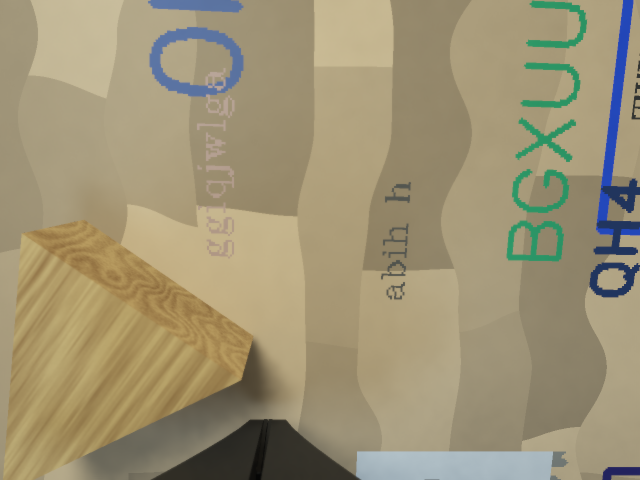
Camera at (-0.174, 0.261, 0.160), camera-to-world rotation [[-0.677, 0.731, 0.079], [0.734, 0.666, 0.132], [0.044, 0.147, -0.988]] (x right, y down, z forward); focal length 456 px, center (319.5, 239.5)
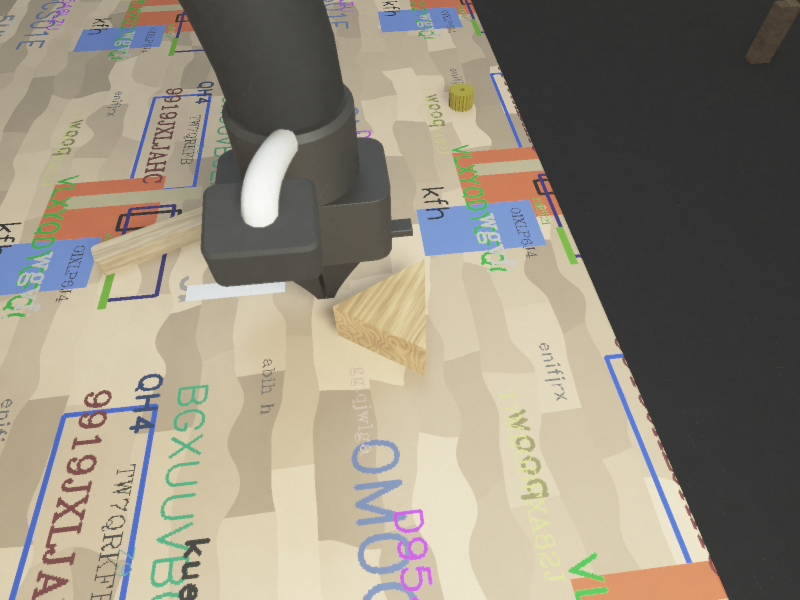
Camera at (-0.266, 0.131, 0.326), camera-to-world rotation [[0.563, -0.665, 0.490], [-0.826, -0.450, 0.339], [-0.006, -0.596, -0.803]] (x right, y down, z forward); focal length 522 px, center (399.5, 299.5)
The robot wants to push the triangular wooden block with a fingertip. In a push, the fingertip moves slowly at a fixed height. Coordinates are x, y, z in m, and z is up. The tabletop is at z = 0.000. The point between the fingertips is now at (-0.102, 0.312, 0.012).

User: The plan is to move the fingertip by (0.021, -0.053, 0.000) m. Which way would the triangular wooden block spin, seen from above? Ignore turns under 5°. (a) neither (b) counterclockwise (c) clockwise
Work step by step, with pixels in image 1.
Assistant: The push goes from (268, 426) to (108, 374).
In image 1, it goes mostly left.
The center of mass is at (114, 349). Projected to the push's height, it's at (122, 341).
The push's line passes below the center of mass.
Pushing left, below the center of mass, turns it clockwise.
Answer: c

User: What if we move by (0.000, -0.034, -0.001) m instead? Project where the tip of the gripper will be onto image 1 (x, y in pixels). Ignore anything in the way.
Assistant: (193, 363)
